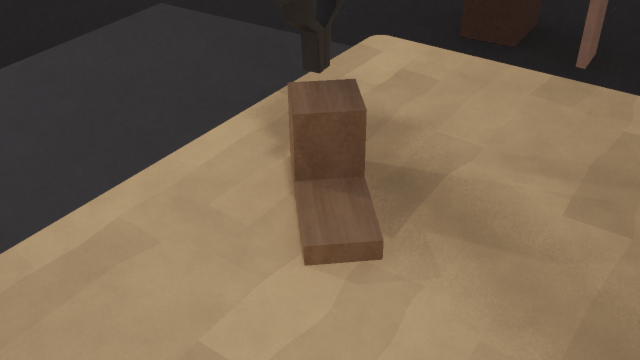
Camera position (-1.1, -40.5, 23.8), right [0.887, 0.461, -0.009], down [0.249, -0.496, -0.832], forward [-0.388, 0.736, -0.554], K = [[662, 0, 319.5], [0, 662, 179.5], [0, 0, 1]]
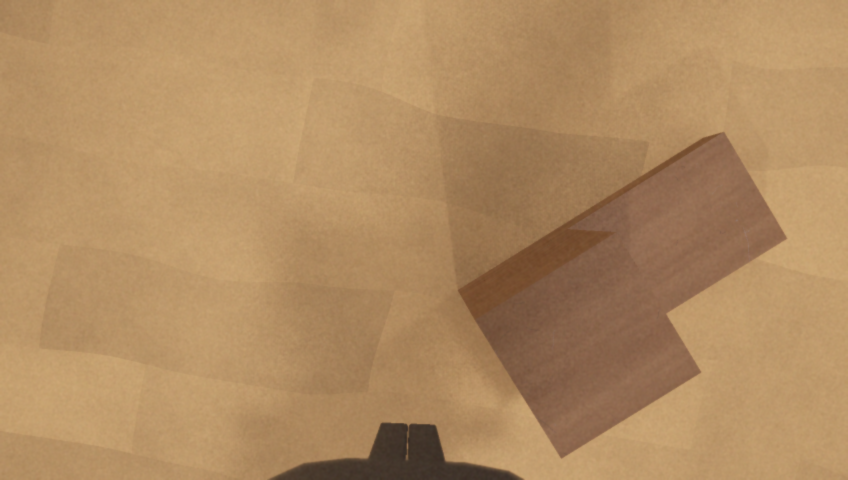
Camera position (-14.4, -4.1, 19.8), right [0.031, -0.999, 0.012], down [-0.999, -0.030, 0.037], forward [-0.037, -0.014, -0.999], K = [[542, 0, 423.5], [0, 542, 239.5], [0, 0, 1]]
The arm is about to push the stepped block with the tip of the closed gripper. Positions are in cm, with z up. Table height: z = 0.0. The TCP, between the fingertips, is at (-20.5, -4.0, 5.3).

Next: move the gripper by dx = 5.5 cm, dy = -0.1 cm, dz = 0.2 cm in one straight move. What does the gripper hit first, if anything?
Nothing
